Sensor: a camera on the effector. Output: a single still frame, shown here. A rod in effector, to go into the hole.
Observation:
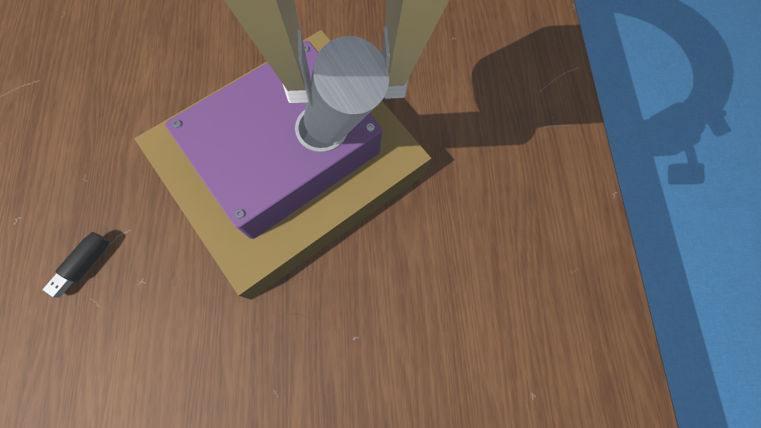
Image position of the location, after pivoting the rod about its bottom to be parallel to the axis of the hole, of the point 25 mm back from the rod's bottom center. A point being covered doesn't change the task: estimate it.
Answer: (323, 92)
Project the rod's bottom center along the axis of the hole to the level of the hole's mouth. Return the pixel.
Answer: (329, 128)
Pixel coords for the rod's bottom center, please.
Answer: (327, 119)
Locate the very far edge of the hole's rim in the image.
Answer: (317, 107)
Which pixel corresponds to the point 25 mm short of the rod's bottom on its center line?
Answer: (332, 110)
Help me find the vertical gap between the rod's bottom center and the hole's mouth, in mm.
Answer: 10
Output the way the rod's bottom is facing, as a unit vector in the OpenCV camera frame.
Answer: [-0.22, -0.06, 0.97]
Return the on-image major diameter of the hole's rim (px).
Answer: 46
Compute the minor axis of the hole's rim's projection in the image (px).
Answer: 40
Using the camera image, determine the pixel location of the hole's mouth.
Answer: (321, 127)
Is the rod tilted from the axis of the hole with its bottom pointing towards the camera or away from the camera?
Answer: Away
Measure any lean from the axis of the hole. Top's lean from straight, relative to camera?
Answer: 21.6° toward the camera.
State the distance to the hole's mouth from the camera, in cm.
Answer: 22.5 cm
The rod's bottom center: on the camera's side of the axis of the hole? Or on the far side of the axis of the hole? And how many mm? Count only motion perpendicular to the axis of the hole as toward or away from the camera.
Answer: 2 mm to the camera's side
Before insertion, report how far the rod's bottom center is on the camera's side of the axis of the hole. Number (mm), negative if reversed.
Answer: 2
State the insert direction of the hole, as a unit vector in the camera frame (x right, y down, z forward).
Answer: [-0.04, 0.29, 0.96]
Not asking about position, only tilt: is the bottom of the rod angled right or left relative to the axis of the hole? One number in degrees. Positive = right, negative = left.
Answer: -6.5
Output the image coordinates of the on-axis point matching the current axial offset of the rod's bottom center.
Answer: (319, 118)
